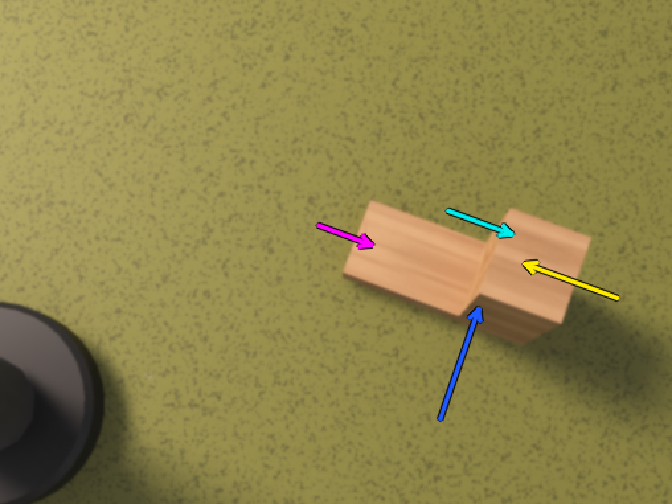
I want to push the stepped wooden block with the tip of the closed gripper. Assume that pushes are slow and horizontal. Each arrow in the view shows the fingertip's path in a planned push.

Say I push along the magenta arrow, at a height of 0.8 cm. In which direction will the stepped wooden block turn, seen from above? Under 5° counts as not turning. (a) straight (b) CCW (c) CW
a

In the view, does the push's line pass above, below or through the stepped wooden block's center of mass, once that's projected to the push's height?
Through it

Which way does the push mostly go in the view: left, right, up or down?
right

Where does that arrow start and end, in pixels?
From [318, 225] to [371, 245]
